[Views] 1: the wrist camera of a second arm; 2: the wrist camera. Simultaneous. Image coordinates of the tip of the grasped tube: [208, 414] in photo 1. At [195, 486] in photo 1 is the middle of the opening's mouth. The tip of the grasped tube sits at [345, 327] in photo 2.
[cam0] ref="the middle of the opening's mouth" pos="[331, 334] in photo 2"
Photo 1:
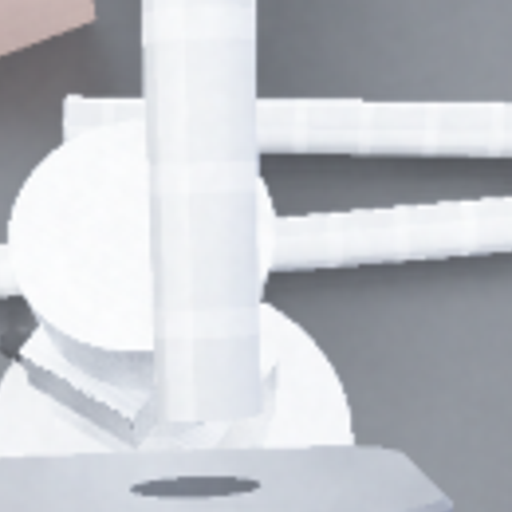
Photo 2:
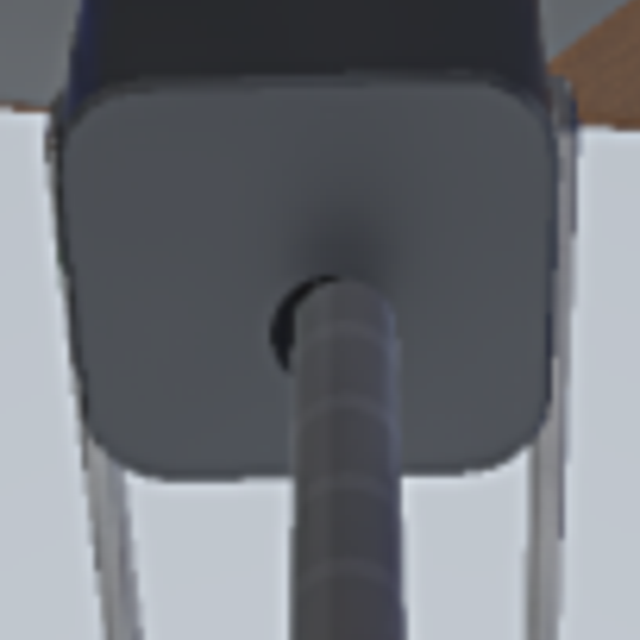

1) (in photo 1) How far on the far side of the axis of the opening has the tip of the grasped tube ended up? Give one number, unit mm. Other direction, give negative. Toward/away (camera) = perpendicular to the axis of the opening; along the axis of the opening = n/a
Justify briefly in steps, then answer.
Photo 1: tip at [208, 414], opening at [195, 486]
Photo 2: tip at [345, 327], opening at [331, 334]
Let g be the gap along the axis, d the offset away from photo 1's camera, and s the offset to the right in photo 1
s ≈ 1.3 mm
In photo 1 it looks 6.0 mm out along the axis: 0.99 g + 0.16 d = 6.0
In photo 2 it looks -0.6 mm out along the axis: 0.48 g - 0.88 d - 0.02 s = -0.6
Solving: g = 5.5 mm, d = 3.6 mm
Final answer: 3.6
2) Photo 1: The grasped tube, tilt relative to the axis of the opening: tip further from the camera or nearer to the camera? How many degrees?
1° further
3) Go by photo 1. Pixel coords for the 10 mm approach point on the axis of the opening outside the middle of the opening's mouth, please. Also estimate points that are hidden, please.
[191, 364]
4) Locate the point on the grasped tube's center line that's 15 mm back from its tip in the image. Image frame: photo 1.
[203, 229]
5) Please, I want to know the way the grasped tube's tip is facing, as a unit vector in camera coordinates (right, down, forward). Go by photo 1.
[0.03, 0.96, 0.28]
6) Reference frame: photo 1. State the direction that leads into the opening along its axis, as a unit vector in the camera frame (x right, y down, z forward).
[0.04, 0.96, 0.26]
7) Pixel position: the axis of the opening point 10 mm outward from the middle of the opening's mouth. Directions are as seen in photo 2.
[331, 393]
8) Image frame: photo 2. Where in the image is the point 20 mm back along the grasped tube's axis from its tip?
[346, 456]
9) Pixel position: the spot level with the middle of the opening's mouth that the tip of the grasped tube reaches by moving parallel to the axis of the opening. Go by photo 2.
[344, 296]
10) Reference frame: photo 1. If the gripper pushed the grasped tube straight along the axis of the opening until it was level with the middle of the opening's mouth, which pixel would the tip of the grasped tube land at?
[210, 479]
